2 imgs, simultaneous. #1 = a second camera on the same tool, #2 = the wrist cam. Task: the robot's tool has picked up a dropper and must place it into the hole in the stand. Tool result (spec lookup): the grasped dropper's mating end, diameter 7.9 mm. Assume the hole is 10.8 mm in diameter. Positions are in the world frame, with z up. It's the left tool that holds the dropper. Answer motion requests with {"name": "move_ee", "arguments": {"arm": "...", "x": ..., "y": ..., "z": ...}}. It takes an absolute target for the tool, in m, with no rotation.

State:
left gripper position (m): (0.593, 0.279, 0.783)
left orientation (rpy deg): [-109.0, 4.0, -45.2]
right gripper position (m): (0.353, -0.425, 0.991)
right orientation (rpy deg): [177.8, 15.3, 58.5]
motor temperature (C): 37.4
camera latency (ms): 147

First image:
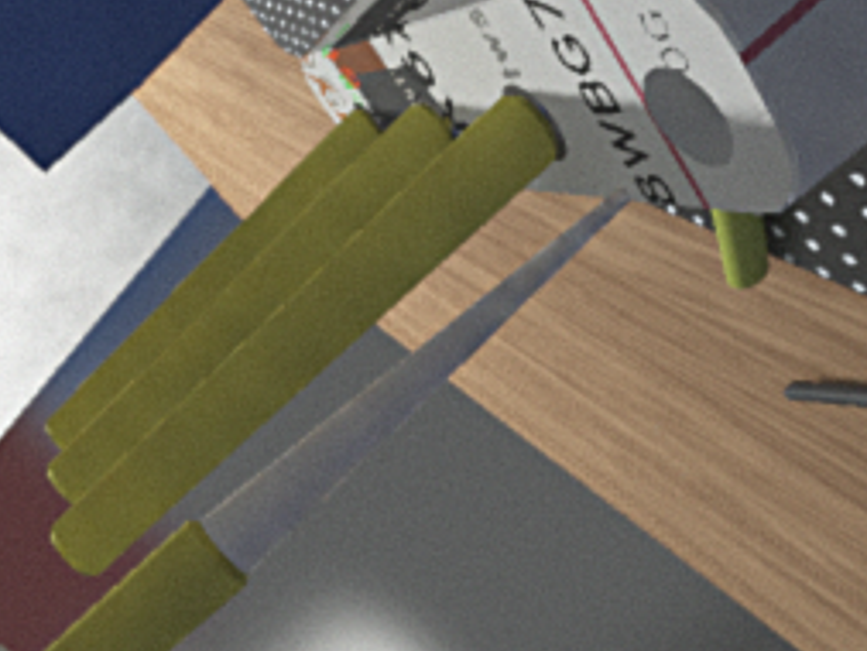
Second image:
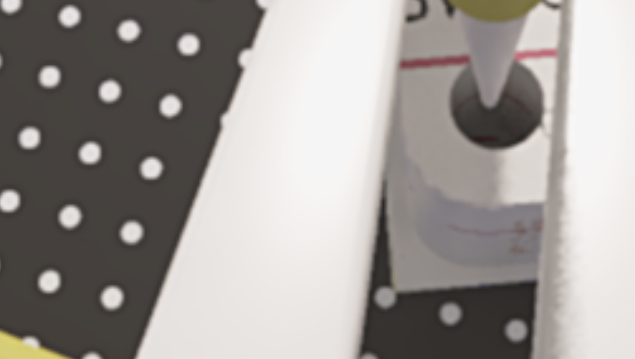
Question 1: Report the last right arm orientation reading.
[177.8, 15.3, 58.5]
